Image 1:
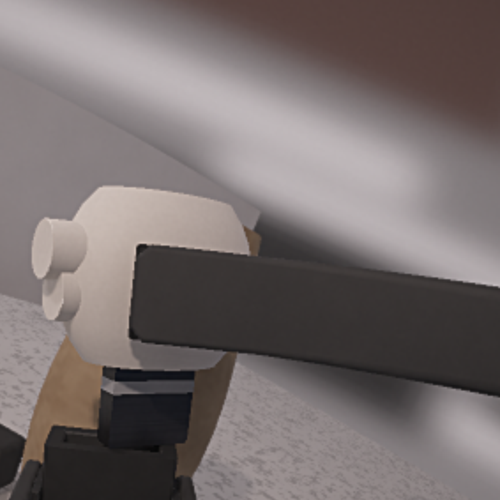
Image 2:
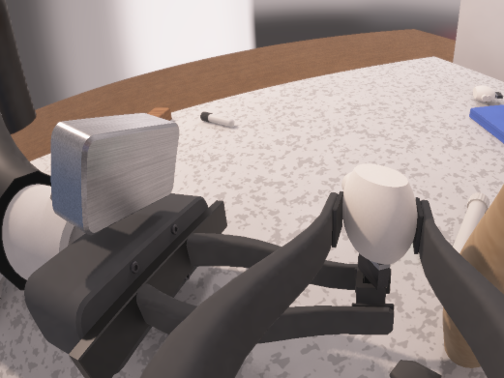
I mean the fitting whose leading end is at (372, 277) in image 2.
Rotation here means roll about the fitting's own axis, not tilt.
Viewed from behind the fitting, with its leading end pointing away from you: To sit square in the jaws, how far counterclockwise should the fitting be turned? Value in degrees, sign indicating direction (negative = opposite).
-31
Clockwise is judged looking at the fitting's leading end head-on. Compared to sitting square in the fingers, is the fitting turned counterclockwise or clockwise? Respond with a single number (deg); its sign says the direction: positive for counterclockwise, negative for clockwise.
-31
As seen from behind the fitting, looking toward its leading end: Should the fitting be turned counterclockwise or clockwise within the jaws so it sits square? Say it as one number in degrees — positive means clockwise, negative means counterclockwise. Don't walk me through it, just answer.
31
